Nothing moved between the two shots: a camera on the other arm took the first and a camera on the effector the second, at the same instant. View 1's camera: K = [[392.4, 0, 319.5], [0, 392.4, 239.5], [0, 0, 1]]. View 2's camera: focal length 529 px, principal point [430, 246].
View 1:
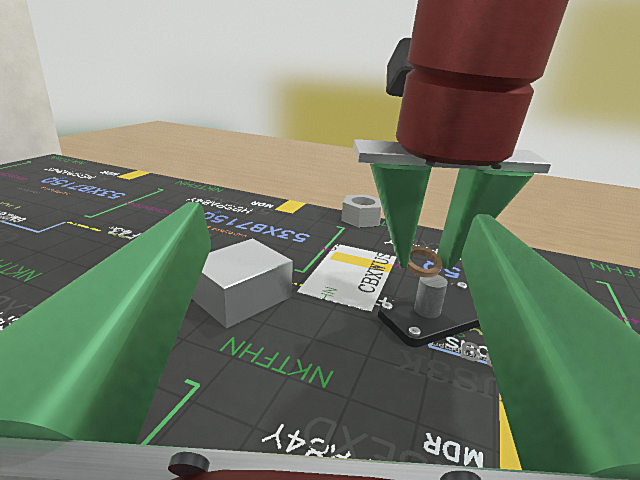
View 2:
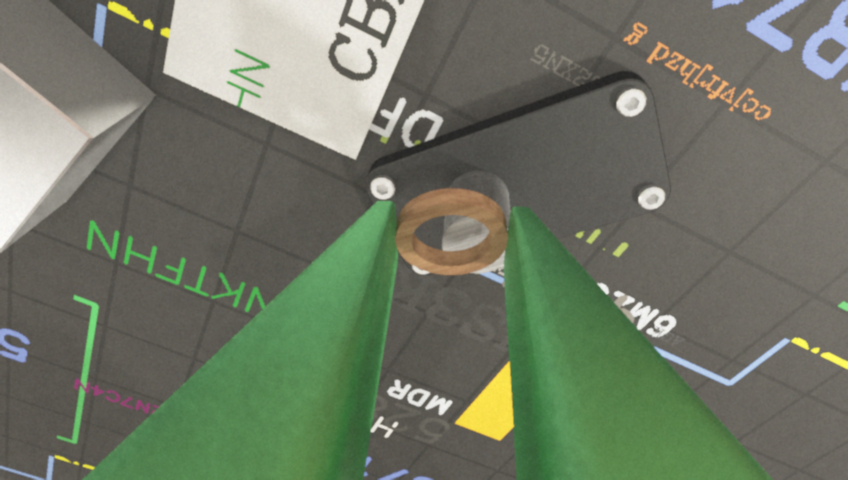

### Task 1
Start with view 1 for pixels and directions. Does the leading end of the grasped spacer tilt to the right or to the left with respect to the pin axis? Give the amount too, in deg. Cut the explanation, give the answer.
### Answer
10° left
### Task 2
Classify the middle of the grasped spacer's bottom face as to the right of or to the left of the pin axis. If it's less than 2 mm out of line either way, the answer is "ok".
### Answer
Left
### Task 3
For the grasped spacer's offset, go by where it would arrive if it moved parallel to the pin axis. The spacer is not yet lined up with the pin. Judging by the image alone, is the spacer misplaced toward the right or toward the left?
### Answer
Toward the left
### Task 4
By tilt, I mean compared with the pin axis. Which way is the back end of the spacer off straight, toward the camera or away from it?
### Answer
Toward the camera, by 13°.
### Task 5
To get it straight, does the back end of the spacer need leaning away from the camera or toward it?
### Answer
Away from the camera
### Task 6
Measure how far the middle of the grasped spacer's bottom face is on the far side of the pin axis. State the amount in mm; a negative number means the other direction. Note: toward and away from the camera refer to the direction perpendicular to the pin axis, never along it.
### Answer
+6
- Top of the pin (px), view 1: [433, 280]
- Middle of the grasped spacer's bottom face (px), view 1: [421, 263]
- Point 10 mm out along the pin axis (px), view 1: [436, 266]
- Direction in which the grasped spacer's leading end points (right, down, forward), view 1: [-0.13, 0.74, 0.65]
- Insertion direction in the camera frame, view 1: [-0.06, 0.90, 0.43]
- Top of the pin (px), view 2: [477, 245]
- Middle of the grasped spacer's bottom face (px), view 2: [451, 226]
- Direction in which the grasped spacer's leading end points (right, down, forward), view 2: [0.01, -0.78, 0.63]
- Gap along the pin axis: 6 mm
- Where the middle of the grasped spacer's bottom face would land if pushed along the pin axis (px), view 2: [452, 211]
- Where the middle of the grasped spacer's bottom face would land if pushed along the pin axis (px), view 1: [419, 272]
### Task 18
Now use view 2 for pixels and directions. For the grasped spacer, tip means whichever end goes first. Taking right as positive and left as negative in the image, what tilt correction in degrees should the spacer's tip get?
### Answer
3°
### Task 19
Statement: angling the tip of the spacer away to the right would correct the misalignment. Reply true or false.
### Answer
true
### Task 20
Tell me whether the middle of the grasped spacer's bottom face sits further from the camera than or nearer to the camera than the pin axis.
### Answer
Nearer
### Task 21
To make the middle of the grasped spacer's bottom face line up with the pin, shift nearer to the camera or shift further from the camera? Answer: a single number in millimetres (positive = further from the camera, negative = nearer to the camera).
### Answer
+9
